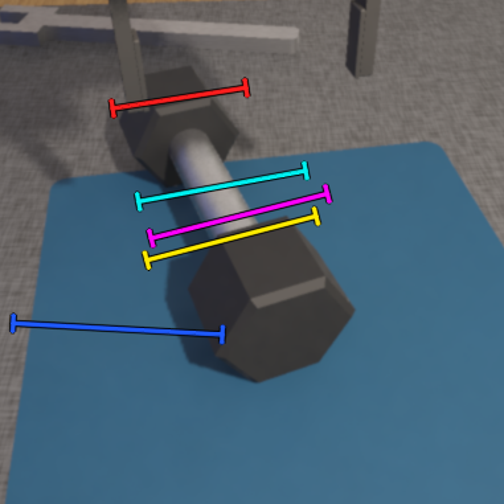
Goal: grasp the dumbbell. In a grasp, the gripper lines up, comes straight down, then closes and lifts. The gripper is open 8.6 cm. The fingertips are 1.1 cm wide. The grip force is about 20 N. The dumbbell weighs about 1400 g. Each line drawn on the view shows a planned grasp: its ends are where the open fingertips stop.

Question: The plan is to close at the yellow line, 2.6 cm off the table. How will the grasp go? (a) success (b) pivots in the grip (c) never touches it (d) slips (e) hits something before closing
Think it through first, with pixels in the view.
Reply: Open fingertips: (146, 260) and (316, 216)
Way in: clear.
The fingers overlap it by 1.3 cm from their tips.
Width at the pads: 2.4 cm
Once gripped, the pads press on it head-on.
Weight: about 1400 g
Center of mass: (217, 199), 2.8 cm horizontally from the middle of where it's gripped
That's more twist than the pads can resist.
Answer: b
